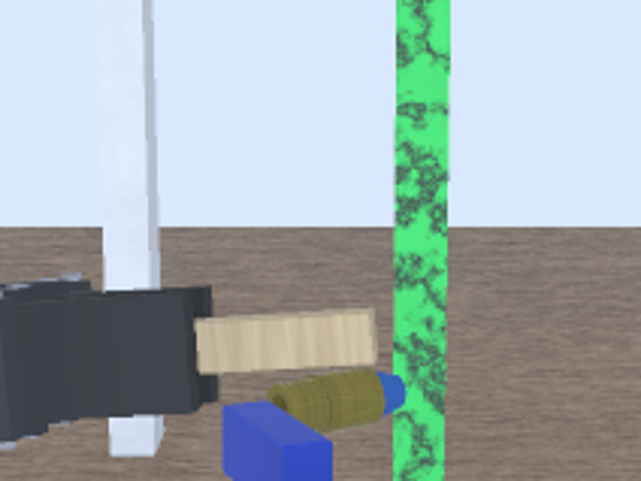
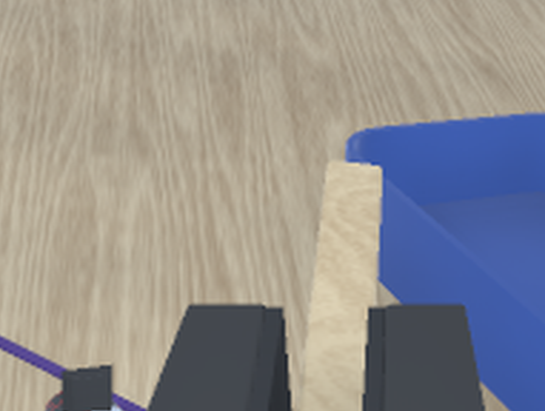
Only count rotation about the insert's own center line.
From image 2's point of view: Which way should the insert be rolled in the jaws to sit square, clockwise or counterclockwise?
counterclockwise
